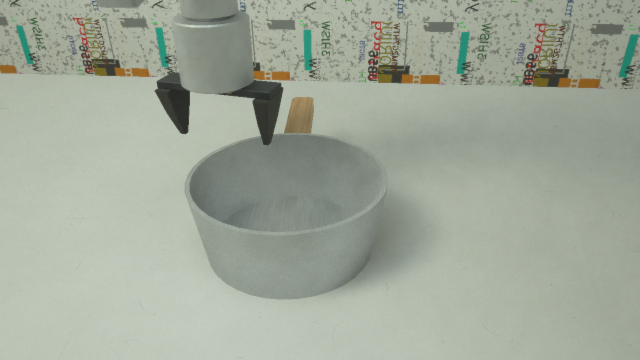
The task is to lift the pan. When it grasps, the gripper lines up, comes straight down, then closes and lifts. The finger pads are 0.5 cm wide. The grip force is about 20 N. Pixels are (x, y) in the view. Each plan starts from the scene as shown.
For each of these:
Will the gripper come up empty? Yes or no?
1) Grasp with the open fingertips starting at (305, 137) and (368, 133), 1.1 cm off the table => Yes
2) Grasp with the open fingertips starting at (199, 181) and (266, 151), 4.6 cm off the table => Yes
